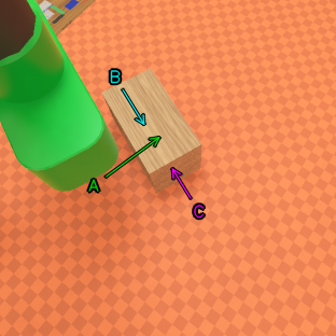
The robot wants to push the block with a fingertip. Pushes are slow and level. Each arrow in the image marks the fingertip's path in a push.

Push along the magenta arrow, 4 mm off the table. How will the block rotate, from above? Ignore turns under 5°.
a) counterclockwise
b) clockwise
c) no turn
c
